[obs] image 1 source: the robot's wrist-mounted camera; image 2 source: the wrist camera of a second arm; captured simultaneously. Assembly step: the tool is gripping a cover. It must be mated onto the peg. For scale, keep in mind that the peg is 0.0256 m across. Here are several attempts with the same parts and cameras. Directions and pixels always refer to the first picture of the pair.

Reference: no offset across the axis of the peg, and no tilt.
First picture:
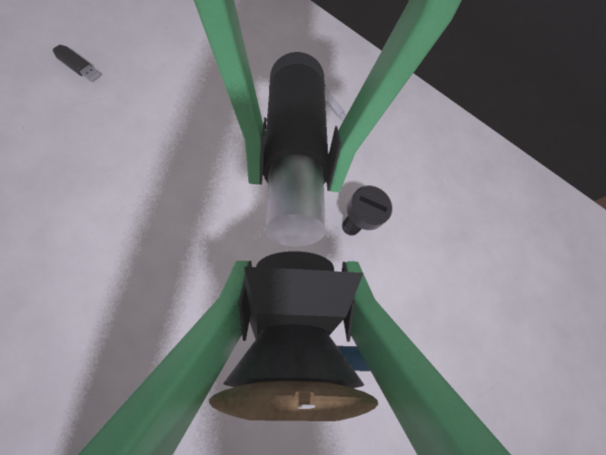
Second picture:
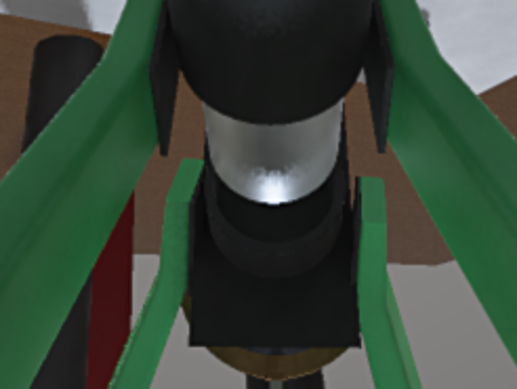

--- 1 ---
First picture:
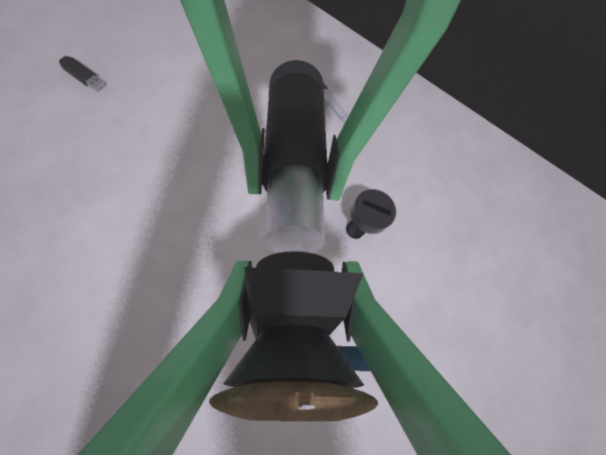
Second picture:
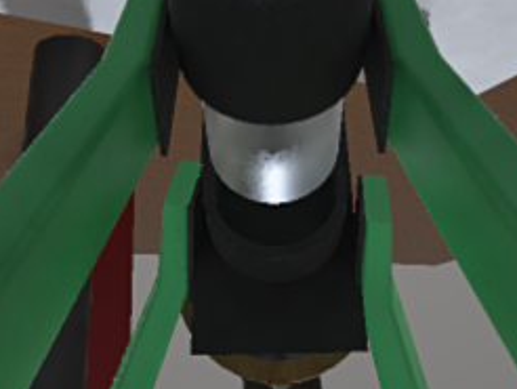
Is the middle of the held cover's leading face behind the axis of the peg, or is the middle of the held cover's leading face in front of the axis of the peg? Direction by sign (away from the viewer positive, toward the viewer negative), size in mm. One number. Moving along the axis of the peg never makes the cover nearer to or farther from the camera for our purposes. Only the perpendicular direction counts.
-2
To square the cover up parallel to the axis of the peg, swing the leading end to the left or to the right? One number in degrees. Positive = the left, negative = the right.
0
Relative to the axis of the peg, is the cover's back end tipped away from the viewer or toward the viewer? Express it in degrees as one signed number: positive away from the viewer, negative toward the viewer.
0
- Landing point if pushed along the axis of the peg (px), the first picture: (295, 239)

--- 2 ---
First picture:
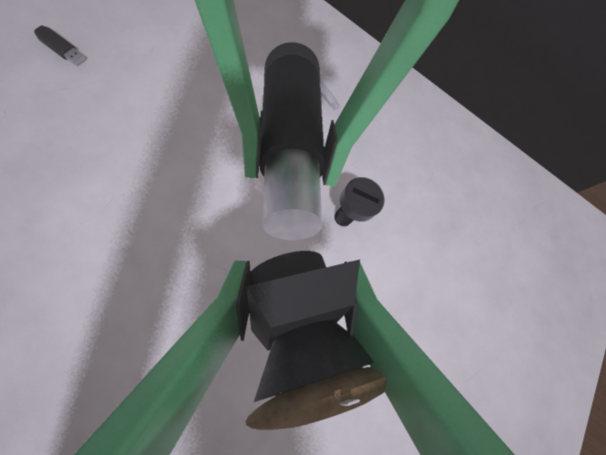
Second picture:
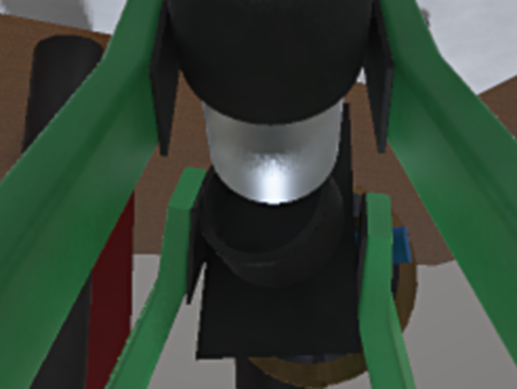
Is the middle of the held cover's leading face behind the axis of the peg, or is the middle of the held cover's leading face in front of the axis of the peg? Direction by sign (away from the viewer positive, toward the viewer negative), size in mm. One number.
-1
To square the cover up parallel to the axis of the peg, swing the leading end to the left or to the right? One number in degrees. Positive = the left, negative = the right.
-16
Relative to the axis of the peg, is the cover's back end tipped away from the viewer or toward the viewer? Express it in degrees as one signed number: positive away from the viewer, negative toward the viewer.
1
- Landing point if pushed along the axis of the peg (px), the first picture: (286, 224)
